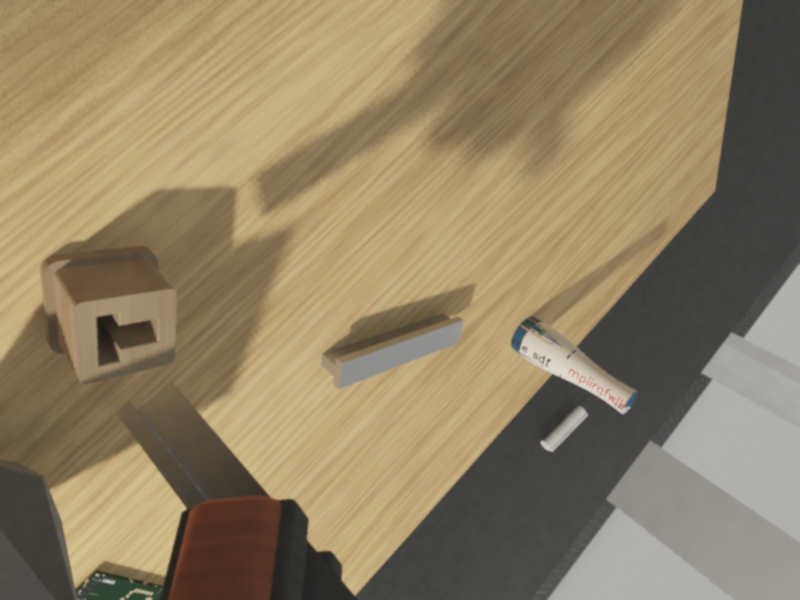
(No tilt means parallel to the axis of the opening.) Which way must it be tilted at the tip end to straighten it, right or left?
right
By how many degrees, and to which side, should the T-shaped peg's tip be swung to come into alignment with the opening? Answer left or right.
4 degrees, right
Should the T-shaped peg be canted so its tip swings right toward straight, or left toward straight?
Right
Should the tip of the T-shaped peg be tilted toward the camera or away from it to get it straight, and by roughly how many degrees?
Away from the camera, 7°
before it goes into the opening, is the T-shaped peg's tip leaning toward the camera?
yes
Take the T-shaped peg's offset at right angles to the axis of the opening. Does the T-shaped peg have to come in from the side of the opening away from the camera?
Yes
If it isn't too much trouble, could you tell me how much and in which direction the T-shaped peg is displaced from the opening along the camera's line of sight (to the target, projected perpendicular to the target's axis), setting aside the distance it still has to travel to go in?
5.0 mm away from the camera
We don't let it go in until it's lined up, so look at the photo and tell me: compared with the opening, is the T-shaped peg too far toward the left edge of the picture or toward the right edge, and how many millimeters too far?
Toward the left edge, 3.8 mm
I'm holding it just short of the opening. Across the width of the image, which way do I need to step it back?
To the right.
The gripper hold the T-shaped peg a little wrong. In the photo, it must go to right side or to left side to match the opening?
Right side
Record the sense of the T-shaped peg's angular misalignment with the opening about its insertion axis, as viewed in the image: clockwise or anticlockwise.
anticlockwise
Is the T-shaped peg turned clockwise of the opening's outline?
No.
